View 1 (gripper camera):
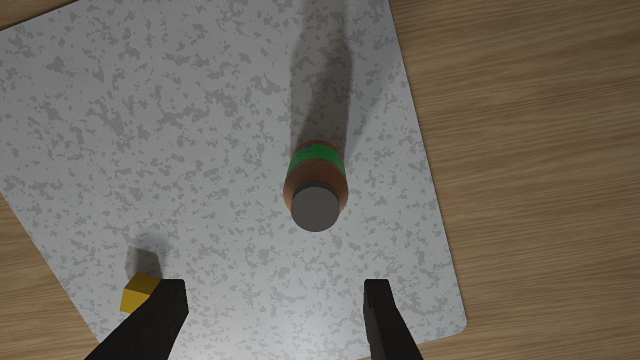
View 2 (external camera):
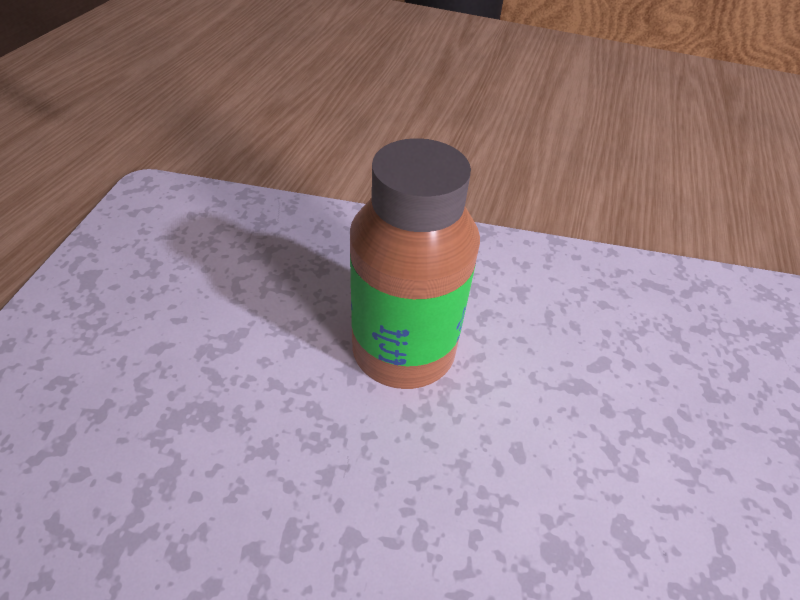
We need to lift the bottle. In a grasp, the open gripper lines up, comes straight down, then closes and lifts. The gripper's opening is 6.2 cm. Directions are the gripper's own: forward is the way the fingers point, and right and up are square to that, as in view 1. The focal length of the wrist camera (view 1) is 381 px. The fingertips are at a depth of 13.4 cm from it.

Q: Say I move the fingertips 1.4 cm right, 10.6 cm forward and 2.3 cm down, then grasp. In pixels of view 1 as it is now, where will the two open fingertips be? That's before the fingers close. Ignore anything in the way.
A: (268, 222) and (366, 222)

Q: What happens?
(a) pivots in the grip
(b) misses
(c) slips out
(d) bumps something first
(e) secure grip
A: c

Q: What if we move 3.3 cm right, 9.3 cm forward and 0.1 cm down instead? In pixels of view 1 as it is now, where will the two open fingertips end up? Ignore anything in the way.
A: (297, 198) and (404, 198)

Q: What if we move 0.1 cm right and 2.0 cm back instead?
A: (170, 337) and (375, 337)

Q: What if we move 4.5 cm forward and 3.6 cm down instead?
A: (225, 301) and (351, 301)

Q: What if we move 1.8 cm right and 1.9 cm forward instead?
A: (247, 265) and (402, 265)
